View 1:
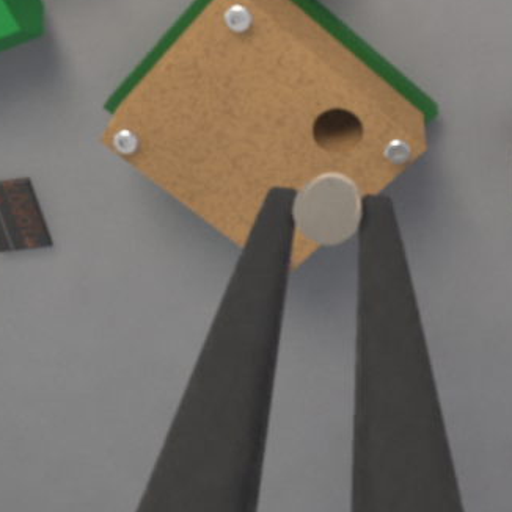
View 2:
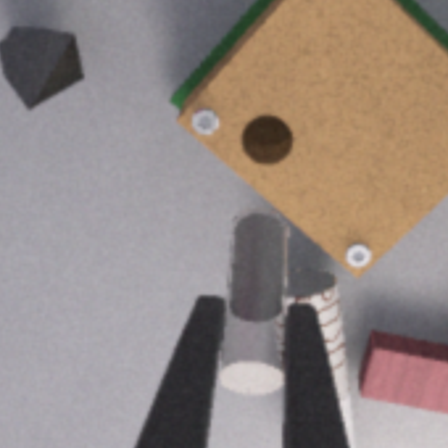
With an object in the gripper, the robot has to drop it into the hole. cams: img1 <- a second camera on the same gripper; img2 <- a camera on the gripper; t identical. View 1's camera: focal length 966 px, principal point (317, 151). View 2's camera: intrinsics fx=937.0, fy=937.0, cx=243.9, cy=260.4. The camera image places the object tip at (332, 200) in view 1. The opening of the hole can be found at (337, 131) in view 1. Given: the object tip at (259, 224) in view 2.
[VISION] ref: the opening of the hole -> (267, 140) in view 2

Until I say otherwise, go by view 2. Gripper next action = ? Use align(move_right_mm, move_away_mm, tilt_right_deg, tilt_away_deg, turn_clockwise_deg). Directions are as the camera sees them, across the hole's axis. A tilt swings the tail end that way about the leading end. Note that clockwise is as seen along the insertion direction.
align(0.0, -5.7, -2, -28, 0)
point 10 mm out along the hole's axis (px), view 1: (336, 148)
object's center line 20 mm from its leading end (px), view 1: (330, 205)
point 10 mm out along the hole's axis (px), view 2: (266, 151)
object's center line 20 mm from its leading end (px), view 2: (255, 298)
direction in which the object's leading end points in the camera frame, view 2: [0.05, -0.79, 0.61]
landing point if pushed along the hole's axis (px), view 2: (265, 160)
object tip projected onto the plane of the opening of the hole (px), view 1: (339, 112)
